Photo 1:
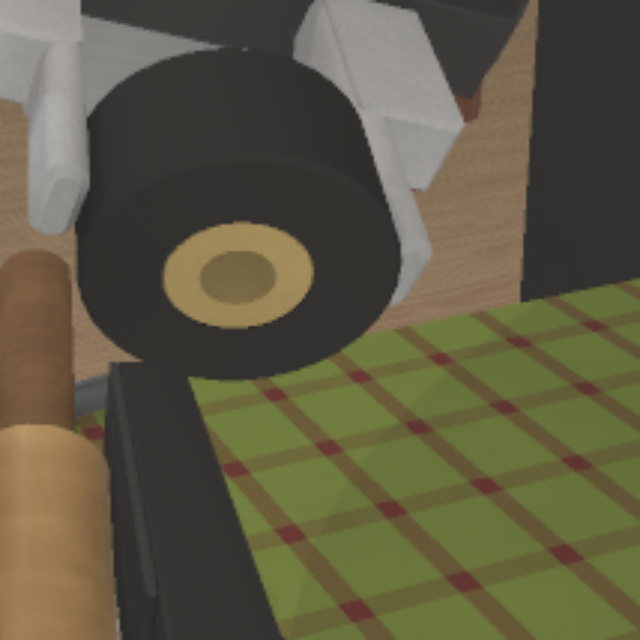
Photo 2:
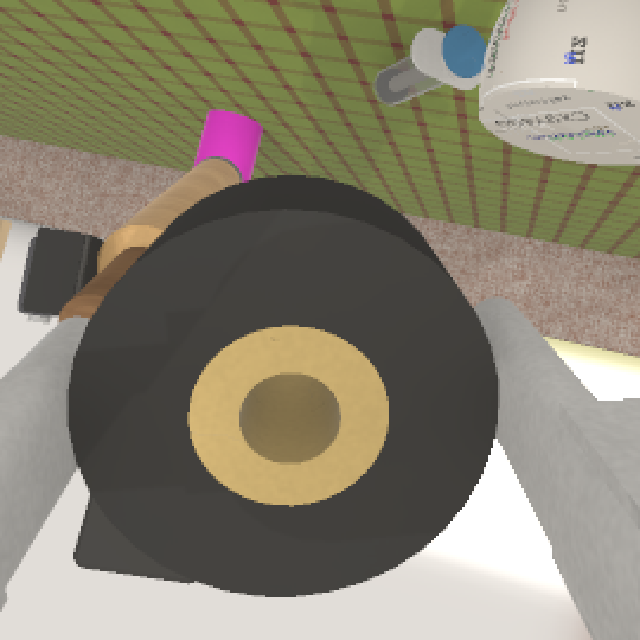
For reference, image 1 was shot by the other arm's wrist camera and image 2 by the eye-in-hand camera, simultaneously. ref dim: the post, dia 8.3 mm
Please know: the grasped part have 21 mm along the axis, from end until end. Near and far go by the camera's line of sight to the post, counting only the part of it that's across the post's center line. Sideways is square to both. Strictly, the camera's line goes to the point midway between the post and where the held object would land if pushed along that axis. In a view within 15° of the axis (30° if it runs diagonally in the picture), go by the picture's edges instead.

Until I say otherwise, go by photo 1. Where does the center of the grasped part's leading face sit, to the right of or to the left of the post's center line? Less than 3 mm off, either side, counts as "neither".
Right
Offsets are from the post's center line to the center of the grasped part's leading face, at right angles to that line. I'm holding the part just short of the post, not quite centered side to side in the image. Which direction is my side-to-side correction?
Leftward.
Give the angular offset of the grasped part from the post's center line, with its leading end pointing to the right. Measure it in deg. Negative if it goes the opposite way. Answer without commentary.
0
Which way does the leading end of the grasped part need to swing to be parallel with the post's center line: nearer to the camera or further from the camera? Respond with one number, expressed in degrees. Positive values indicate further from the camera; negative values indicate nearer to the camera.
0
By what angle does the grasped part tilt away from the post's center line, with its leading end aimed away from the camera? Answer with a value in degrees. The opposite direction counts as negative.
0
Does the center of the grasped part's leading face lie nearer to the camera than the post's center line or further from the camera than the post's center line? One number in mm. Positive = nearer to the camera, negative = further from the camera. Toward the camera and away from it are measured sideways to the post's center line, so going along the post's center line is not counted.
-9
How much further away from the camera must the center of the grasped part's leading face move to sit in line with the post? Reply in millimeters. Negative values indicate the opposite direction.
-9
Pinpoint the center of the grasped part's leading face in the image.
(237, 277)
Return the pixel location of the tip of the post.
(35, 268)
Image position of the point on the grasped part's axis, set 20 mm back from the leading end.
(219, 168)
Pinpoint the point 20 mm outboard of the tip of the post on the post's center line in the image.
(35, 155)
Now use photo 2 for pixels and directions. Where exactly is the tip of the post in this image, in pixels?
(89, 328)
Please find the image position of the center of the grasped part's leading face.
(294, 335)
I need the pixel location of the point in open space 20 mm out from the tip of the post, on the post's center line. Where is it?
(25, 403)
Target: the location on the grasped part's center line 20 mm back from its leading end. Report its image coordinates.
(290, 415)
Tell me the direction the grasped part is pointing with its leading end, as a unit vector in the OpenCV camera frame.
[-0.10, -0.27, 0.96]
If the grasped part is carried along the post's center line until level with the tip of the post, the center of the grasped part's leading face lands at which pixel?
(295, 321)
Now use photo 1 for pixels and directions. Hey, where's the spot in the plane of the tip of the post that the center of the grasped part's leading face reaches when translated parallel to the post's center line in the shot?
(243, 309)
